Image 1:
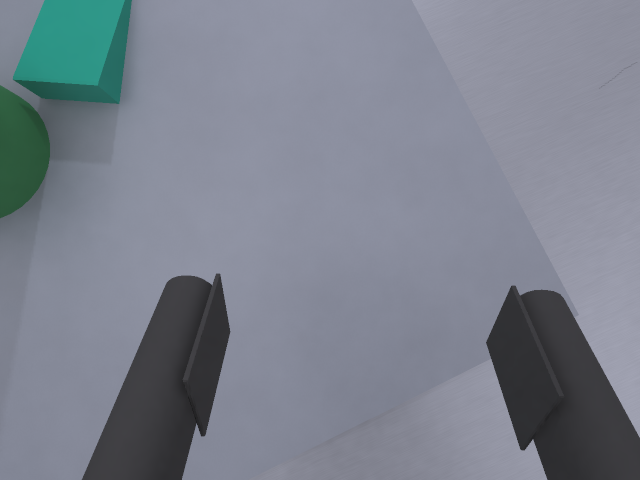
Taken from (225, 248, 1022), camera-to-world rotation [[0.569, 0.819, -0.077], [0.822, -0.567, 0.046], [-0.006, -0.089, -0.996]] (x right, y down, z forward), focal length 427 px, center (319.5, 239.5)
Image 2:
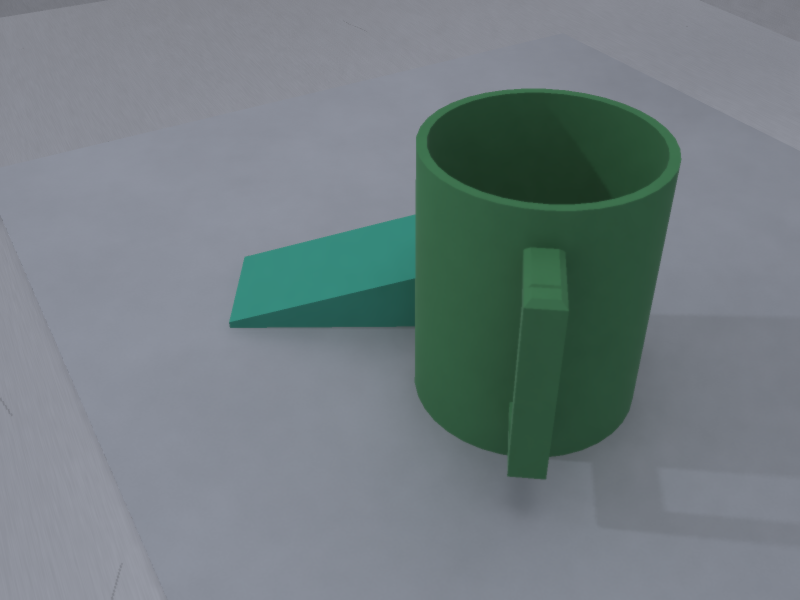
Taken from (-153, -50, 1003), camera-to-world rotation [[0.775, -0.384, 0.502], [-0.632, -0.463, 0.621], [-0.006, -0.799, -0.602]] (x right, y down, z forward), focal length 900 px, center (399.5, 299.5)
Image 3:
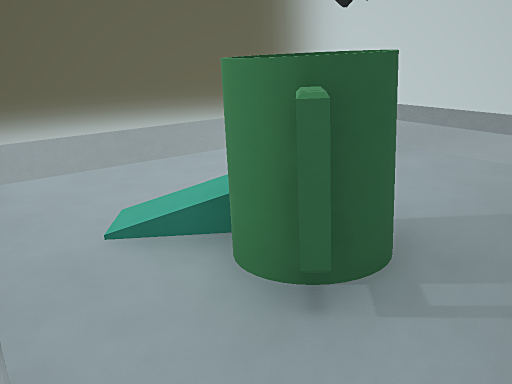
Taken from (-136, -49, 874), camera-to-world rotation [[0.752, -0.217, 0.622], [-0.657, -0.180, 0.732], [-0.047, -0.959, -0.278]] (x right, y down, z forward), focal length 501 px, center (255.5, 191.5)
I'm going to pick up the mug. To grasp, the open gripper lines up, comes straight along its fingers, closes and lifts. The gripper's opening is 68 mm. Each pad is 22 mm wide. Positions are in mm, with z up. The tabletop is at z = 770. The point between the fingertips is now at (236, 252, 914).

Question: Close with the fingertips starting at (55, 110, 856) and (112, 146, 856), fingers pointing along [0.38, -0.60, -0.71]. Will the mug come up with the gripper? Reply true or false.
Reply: true
